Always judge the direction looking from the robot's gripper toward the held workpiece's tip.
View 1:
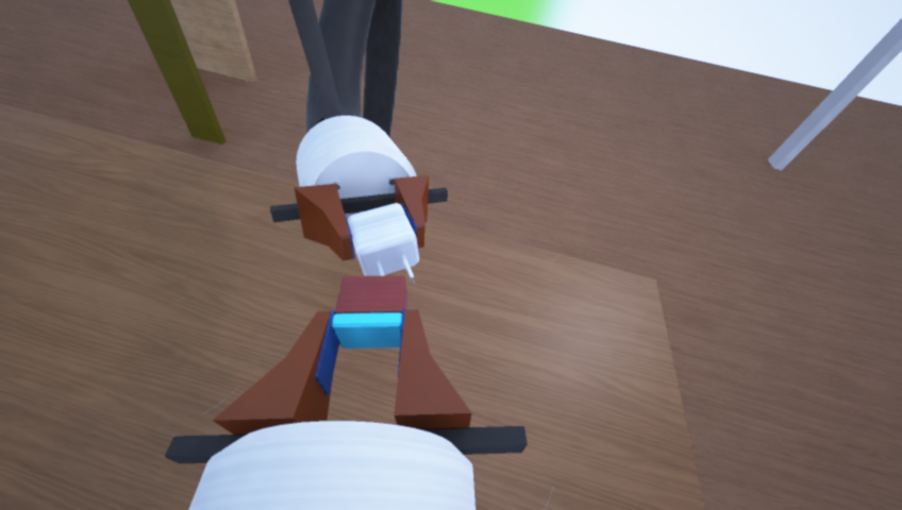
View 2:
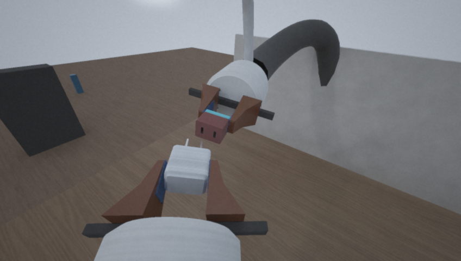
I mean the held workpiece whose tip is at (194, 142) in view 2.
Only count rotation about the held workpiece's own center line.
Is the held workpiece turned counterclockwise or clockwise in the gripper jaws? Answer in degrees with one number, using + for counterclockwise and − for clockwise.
-10

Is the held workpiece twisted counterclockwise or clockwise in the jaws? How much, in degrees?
Clockwise, 10 degrees

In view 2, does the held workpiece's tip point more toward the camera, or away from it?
Away
